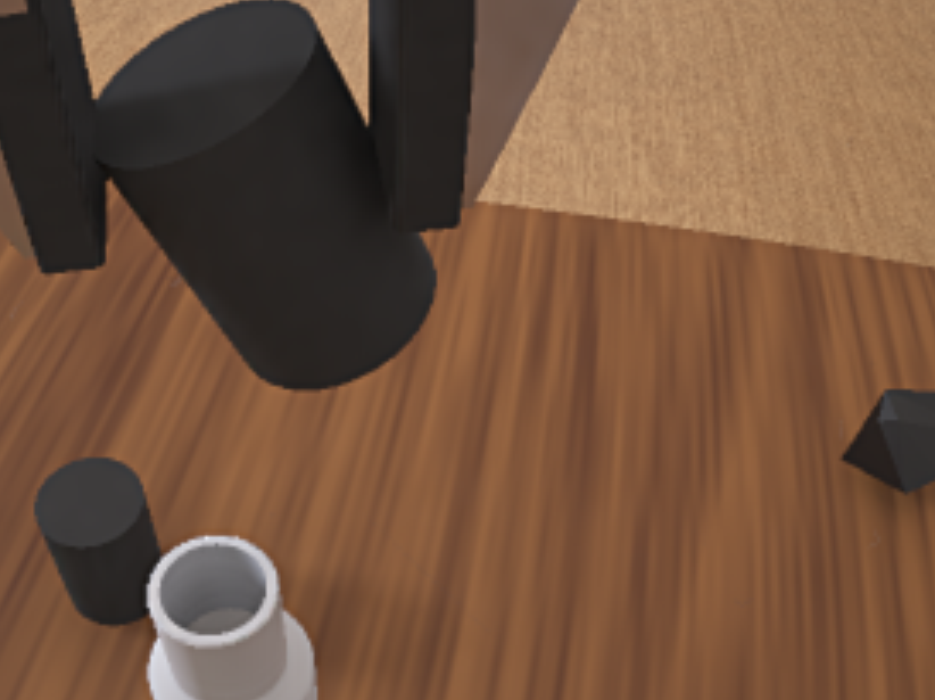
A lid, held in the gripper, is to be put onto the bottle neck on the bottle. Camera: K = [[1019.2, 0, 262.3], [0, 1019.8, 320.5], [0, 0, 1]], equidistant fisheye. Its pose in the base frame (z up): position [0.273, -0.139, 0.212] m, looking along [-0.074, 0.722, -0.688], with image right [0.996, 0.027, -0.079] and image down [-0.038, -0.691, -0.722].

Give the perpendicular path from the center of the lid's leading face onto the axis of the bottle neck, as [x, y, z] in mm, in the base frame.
[-17.0, -5.7, 0.0]
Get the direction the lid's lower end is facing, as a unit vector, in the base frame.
[0.35, 0.06, -0.93]
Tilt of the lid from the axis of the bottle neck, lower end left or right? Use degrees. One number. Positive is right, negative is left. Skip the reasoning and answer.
21
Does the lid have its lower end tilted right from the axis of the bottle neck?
Yes
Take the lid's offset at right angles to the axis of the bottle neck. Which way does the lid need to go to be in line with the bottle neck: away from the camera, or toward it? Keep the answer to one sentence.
It needs to go toward the camera.
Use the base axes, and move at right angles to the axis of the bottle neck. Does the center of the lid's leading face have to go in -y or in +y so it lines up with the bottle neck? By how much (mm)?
-y, 5.7 mm
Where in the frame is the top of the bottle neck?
(212, 588)
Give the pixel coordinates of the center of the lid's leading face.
(335, 304)
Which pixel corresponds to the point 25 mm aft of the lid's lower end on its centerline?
(221, 117)
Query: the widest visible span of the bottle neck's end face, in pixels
132 px
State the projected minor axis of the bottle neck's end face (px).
110 px
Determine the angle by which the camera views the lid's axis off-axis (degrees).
47 degrees
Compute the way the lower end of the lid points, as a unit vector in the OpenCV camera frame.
[0.43, 0.62, 0.66]
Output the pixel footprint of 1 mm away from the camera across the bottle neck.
6.5
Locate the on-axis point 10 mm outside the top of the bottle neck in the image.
(202, 545)
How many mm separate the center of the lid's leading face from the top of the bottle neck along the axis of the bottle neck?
43.6 mm
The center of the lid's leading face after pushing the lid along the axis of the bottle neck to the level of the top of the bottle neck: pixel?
(344, 548)
